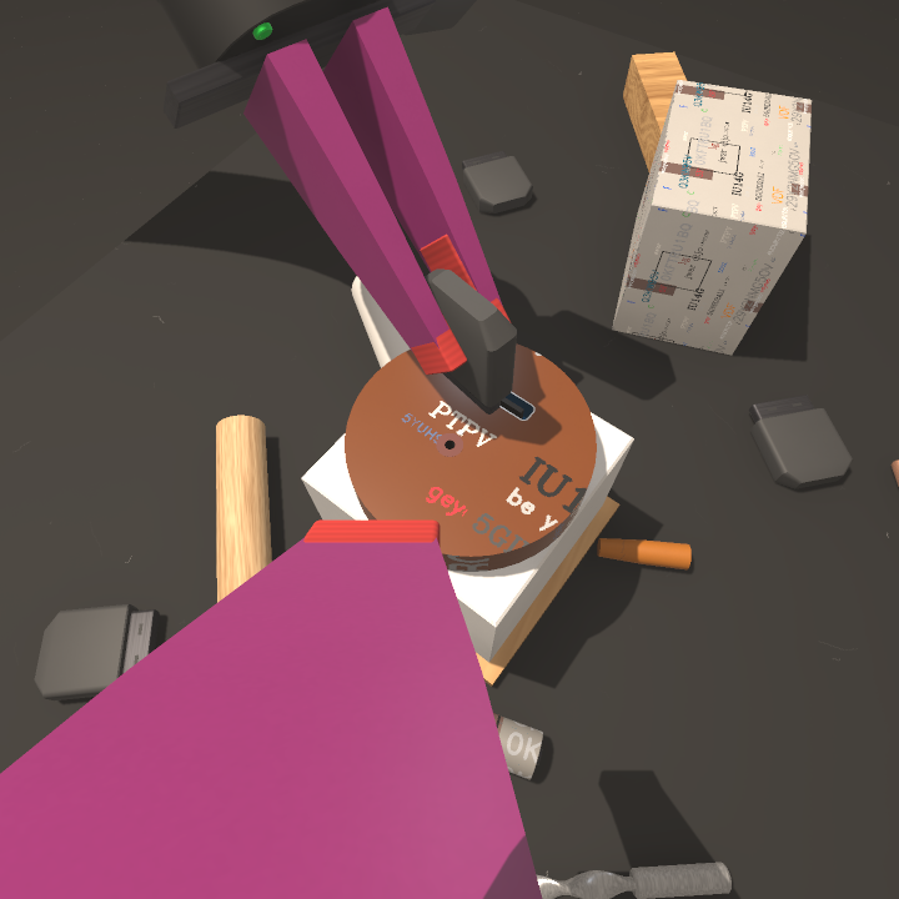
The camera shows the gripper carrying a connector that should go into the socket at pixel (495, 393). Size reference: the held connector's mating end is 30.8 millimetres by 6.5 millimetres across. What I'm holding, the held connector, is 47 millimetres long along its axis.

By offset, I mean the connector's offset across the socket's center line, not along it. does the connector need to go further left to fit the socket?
no

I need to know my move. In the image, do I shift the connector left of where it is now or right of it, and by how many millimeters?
Right of it, 10.8 mm

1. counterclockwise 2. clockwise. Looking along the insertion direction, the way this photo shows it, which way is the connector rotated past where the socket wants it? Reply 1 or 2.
2

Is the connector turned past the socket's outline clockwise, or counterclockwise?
clockwise

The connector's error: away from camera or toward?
Toward the camera.

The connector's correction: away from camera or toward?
Away from the camera.

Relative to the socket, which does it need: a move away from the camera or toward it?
away
